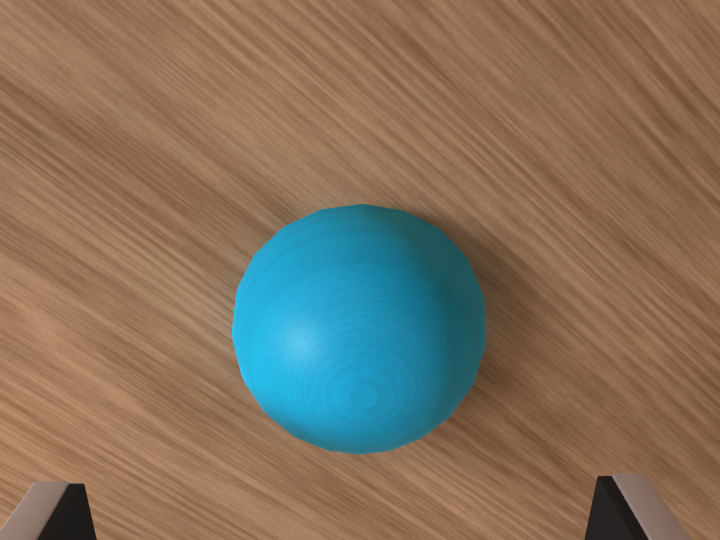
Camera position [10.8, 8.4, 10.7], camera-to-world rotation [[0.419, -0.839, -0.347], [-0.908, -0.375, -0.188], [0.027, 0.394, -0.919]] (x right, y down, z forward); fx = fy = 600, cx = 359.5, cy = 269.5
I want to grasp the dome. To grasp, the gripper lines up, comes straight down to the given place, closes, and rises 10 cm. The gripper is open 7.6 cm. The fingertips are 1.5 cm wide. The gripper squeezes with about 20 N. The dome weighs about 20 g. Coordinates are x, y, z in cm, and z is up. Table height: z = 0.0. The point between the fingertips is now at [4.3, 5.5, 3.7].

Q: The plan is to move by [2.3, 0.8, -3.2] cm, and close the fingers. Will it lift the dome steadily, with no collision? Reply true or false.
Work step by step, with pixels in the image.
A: Open fingertips: [148, 287] and [554, 285]
Their height above the table: 0.5 cm
Way in: clear.
The fingers overlap it by 2.0 cm from their tips.
Width at the pads: 4.7 cm
Once gripped, the pads press on it about 15° from head-on.
Weight: about 20 g
Center of mass: [360, 348], 1.1 cm horizontally from the middle of where it's gripped
The pads can hold that.
Answer: true
